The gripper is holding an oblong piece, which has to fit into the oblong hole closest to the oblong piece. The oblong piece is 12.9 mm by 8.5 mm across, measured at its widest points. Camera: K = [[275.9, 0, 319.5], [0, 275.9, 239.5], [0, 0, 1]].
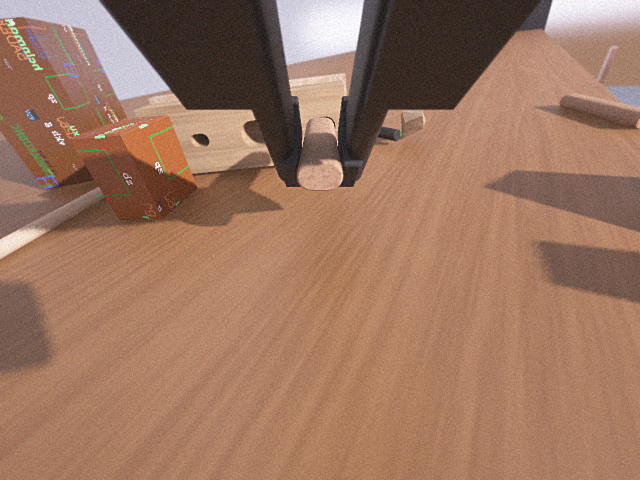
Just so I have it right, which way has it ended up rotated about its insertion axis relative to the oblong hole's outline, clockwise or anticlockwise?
Clockwise
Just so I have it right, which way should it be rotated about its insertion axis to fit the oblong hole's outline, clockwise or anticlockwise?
Anticlockwise
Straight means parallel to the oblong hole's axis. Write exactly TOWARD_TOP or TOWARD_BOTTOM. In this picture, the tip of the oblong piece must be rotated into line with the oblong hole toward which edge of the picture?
TOWARD_TOP
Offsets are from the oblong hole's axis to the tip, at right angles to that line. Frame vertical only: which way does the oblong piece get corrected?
Toward the bottom
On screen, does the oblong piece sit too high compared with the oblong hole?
Yes
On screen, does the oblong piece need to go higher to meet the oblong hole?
No
